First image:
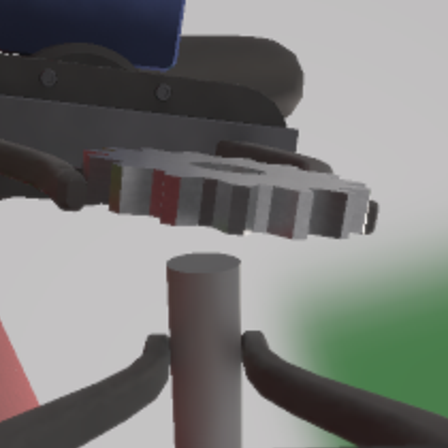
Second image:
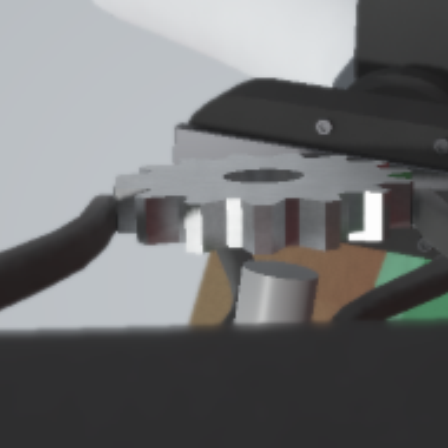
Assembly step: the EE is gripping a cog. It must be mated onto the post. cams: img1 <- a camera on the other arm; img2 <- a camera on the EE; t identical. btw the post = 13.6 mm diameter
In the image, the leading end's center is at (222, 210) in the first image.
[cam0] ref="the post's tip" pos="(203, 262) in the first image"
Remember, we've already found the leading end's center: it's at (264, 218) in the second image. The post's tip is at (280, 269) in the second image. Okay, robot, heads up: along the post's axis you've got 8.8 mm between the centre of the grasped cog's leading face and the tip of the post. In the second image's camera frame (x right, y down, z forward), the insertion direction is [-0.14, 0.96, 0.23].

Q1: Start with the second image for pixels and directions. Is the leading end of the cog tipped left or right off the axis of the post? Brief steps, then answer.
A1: Leading end at (264, 218)
10 mm back along its center line: (263, 160)
If it were straight, that would be at (272, 160)
The difference has a component of 9.5 px left
At about 5.91 px/mm, that's 9.5 / 5.91 = 1.6 mm
Its back end leans asin(1.6 / 10) = 9° that way, so its leading end points right
Answer: Right

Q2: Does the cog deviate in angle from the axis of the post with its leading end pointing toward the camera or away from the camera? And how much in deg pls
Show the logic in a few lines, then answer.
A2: If it were straight, the cog would be seen about 80° from end-on
It's seen about 78° from end-on
Its back end leans 80 - 78 = 2° toward the camera, so its leading end points away from the camera
Answer: Away, 2 degrees

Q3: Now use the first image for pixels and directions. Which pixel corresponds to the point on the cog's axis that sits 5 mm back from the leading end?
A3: (226, 182)

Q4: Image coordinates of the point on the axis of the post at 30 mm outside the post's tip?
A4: (198, 87)

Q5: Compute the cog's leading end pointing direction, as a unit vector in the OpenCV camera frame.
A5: [-0.12, 0.93, 0.34]

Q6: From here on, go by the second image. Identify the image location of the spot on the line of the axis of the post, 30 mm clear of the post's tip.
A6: (306, 97)

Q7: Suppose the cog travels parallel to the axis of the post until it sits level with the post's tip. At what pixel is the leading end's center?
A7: (257, 268)

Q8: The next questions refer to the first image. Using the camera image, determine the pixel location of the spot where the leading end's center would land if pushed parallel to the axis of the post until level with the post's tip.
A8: (223, 258)

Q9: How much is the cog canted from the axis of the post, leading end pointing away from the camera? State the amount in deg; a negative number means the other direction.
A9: -5

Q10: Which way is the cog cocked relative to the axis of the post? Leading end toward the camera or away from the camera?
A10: Toward
